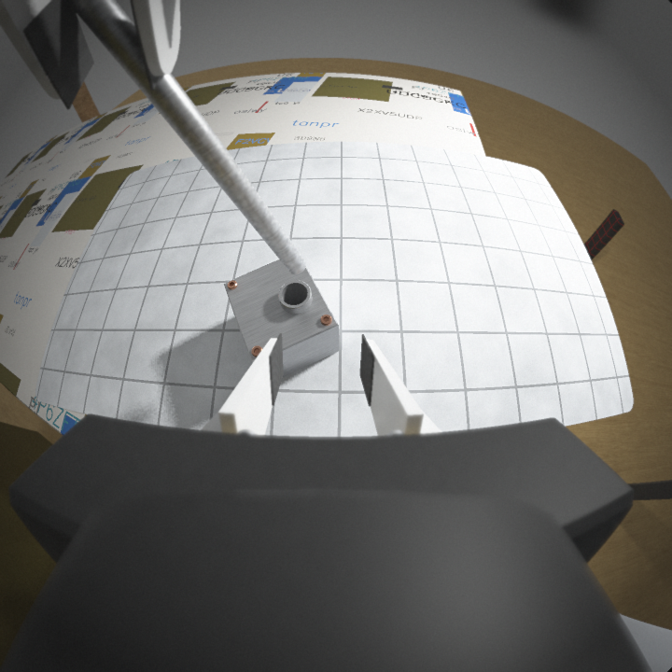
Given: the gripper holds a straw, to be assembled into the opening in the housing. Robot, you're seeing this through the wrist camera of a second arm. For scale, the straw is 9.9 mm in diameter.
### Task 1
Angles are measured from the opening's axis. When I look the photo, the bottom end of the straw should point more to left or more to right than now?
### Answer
left
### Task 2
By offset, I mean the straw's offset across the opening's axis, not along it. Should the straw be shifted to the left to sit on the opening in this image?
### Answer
Yes
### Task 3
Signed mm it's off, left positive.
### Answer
-5 mm
